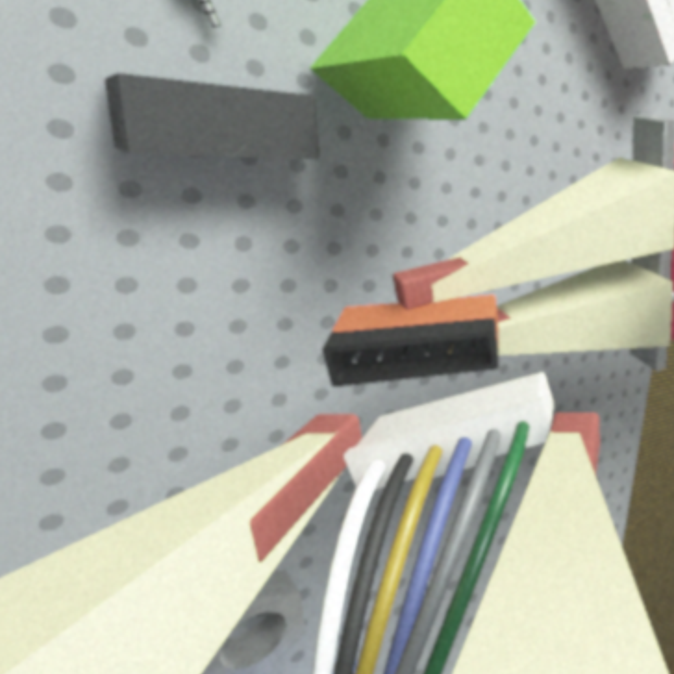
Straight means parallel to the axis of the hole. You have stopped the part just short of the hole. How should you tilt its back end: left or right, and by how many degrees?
Right, 10°
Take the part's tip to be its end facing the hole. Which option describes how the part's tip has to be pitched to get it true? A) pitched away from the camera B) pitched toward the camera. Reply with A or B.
B
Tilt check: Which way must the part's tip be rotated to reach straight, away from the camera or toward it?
The tip must be rotated 11° toward the camera.
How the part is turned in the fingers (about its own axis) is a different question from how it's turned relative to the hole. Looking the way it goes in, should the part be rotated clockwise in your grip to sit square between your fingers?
Yes
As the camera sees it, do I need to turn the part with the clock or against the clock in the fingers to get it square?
with
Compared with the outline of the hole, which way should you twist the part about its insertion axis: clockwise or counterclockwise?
Twist it clockwise.
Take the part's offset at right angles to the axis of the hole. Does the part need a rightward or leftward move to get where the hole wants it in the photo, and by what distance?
Leftward, 14.2 mm
